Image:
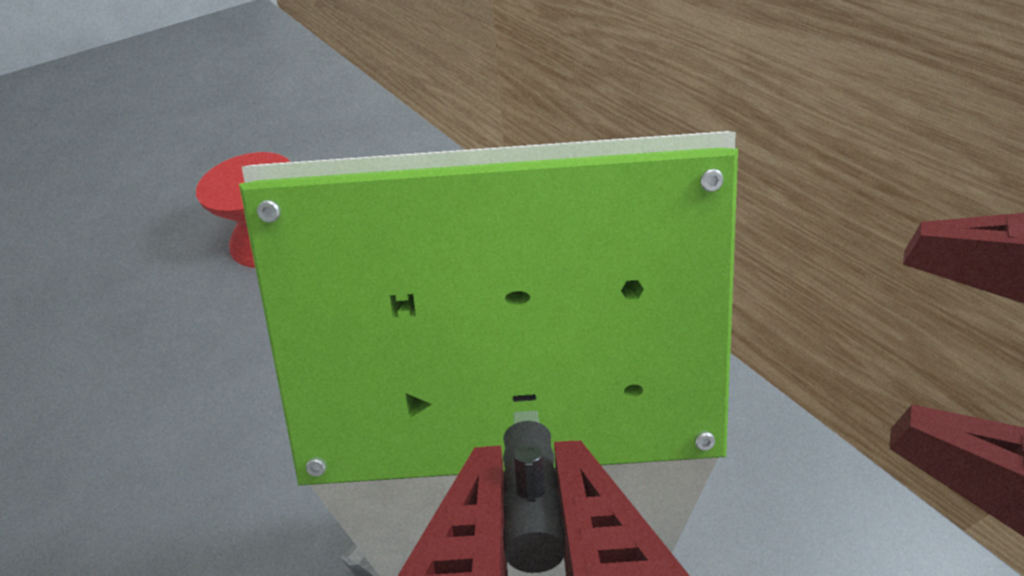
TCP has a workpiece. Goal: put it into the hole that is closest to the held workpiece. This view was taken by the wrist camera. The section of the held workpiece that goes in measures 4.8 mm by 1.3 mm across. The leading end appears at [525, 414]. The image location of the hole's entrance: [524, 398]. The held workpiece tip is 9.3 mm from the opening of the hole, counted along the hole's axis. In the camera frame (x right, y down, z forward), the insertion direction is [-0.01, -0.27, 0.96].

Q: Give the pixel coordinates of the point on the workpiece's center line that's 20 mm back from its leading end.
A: [529, 474]
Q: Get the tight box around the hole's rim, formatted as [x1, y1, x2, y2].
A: [512, 394, 536, 402]
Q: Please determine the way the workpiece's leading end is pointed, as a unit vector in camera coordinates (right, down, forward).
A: [-0.01, -0.27, 0.96]
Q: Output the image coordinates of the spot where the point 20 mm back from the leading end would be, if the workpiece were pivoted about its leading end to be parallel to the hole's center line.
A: [529, 474]
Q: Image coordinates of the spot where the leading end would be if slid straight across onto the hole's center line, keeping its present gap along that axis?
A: [525, 419]
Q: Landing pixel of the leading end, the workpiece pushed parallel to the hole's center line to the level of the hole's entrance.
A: [524, 393]
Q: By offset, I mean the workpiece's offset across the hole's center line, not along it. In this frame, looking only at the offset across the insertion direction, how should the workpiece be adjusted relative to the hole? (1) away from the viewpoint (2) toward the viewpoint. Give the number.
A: 1
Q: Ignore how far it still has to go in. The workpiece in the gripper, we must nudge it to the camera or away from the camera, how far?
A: Away from the camera, 1.2 mm.
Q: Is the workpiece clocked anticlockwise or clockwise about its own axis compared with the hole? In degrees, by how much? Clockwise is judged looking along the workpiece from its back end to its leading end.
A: 0 degrees
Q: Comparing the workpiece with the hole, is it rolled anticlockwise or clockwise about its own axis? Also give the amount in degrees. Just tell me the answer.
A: 0 degrees
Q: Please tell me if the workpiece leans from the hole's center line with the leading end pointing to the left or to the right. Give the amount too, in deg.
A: 0 degrees
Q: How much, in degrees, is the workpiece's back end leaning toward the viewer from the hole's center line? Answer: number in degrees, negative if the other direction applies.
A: 0
